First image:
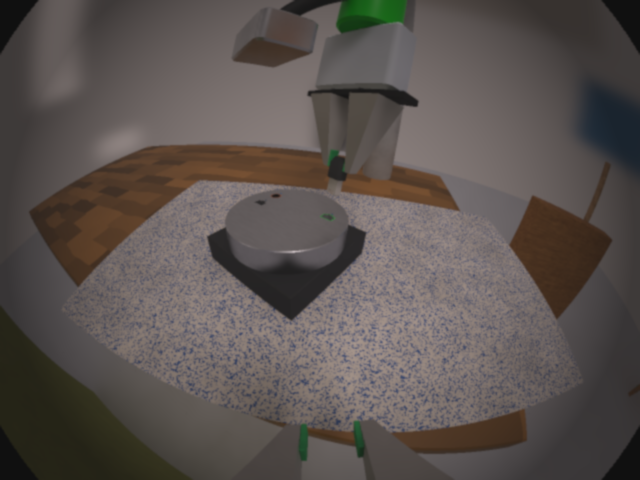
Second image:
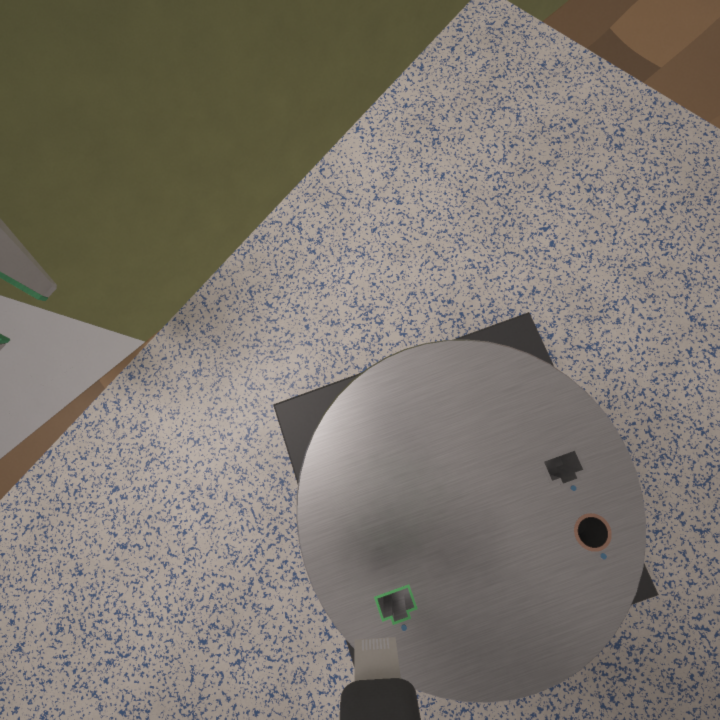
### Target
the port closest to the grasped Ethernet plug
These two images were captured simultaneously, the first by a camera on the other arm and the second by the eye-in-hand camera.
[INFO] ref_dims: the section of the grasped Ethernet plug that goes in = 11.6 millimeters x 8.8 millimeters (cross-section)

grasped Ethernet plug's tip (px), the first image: (333, 193)
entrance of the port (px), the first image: (327, 217)
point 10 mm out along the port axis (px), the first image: (328, 208)
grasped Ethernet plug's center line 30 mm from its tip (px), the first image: (339, 163)
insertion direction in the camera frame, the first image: [-0.07, 0.81, 0.58]
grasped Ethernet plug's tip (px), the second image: (375, 649)
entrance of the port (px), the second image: (395, 602)
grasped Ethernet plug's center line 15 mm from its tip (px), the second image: (378, 700)
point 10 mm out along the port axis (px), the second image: (396, 618)
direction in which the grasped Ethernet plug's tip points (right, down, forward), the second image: [-0.01, -0.03, 1.00]
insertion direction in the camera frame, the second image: [0.06, 0.16, 0.99]
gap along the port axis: 29 mm
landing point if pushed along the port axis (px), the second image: (377, 597)
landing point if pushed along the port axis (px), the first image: (330, 220)
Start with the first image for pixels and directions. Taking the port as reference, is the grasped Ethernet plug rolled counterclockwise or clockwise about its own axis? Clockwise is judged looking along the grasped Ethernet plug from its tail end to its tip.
clockwise
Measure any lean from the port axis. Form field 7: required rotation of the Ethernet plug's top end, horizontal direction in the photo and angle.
Left, 6°
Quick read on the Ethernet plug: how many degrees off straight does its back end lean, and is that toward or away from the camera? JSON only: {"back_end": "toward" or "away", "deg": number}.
{"back_end": "away", "deg": 10}
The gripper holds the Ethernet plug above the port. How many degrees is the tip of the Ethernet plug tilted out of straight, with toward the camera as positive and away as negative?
+10°
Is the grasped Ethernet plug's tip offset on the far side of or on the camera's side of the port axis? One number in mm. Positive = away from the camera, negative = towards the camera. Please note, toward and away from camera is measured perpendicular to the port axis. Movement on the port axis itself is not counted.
-6
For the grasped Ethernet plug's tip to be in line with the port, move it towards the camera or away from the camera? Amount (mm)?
away, 6 mm
